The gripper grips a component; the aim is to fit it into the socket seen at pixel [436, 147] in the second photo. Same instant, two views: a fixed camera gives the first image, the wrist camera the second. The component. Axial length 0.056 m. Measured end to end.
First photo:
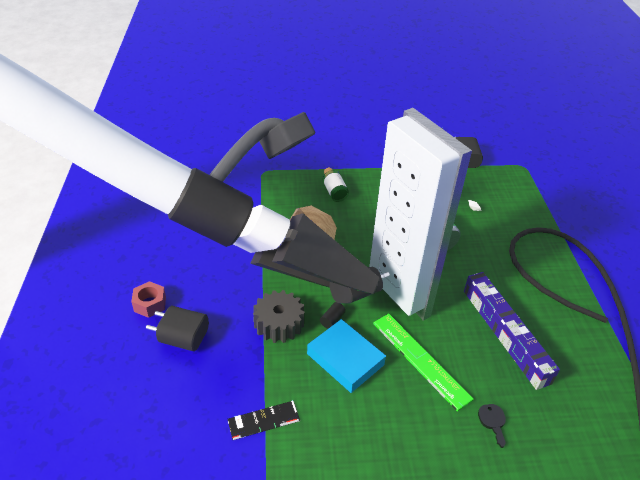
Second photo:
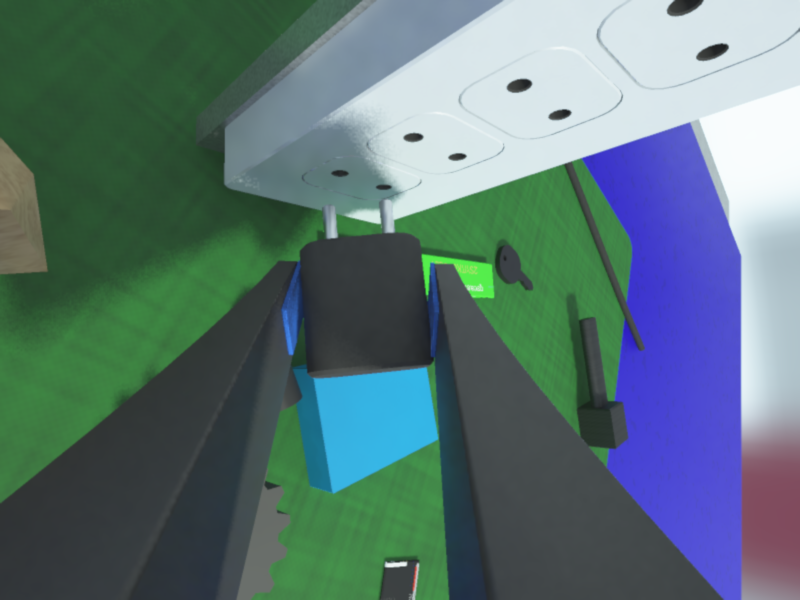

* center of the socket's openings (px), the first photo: (393, 248)
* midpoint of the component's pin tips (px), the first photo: (383, 274)
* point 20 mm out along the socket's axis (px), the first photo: (377, 255)
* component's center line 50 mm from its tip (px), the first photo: (344, 289)
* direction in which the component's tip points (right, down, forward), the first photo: [0.83, -0.28, 0.48]
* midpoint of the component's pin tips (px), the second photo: (356, 203)
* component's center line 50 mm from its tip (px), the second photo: (370, 353)
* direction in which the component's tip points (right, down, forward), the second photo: [-0.10, -0.98, 0.19]
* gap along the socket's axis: 8 mm
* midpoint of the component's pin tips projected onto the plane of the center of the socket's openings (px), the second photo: (356, 181)
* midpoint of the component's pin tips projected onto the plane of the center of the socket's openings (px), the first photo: (389, 271)
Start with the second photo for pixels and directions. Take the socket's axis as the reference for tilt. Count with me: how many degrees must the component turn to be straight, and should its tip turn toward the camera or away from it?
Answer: 4.3 degrees, toward the camera.
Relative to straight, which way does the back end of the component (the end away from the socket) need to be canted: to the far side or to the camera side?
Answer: Far side
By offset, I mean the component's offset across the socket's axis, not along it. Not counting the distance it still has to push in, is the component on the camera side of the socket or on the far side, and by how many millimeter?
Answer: On the far side, 24 mm.
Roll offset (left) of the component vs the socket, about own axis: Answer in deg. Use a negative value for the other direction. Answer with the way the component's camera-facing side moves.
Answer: 44.2
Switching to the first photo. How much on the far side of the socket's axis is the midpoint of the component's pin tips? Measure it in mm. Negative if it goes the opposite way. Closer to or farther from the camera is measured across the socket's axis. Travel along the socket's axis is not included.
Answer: 29
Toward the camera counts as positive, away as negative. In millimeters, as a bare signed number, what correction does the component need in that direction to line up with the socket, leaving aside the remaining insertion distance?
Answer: 29
